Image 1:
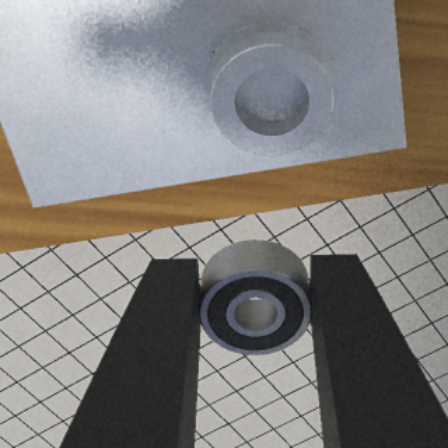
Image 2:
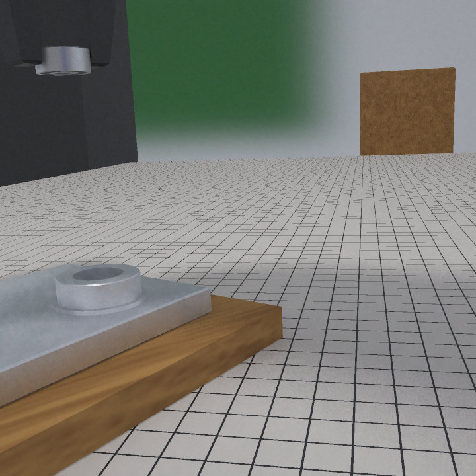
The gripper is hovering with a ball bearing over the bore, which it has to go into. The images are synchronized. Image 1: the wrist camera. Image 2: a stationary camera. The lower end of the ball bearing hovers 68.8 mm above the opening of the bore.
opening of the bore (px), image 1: [272, 102]
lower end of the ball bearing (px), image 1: [254, 283]
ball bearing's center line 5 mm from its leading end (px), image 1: [255, 304]
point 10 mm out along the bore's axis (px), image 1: [273, 121]
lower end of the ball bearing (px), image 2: [64, 73]
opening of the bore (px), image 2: [98, 273]
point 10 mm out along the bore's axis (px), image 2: [95, 246]
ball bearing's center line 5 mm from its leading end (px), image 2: [62, 57]
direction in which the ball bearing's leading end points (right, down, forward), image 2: [0.04, 0.98, 0.20]
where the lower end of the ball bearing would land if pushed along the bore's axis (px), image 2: [84, 276]
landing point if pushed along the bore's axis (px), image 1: [250, 100]
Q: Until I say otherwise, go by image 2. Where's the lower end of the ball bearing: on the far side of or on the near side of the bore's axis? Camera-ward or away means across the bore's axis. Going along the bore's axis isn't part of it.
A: near side
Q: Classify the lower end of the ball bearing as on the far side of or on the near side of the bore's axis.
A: near side
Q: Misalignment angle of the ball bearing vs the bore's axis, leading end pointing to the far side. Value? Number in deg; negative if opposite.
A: 0
